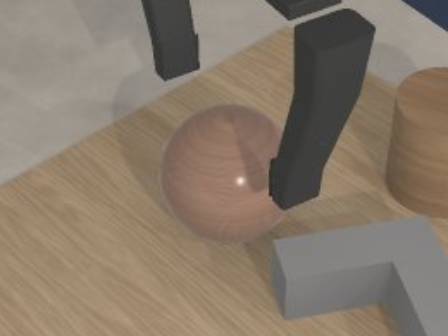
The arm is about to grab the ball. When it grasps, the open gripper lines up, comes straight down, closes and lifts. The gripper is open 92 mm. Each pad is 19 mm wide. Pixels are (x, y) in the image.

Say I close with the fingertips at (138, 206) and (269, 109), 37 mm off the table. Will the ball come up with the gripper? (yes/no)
yes
